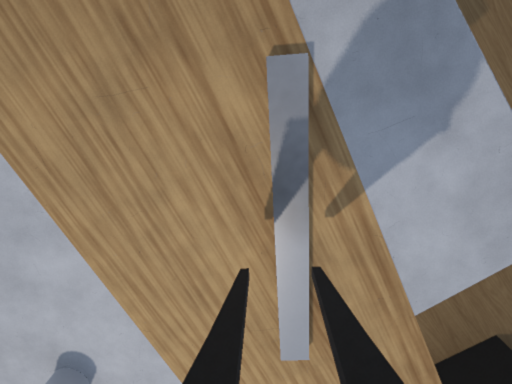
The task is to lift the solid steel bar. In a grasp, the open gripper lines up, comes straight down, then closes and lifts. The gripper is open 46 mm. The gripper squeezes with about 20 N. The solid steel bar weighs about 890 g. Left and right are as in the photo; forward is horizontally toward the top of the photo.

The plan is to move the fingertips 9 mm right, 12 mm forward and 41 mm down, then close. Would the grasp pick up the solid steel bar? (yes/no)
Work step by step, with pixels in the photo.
Open fingertips: (262, 232) and (314, 230)
Their height above the table: 4 mm
Way in: clear.
The fingers overlap it by 11 mm from their tips.
Width at the pads: 28 mm
Once gripped, the pads press on it head-on.
Weight: about 890 g
Center of mass: (291, 233), 0 mm horizontally from the middle of where it's gripped
The pads can hold that.
Answer: yes

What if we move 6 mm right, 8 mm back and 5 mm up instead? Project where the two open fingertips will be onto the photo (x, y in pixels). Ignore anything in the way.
(257, 286) and (320, 284)

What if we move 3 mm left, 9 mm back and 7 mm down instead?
(246, 277) and (305, 275)

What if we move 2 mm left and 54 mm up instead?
(240, 332) and (325, 331)
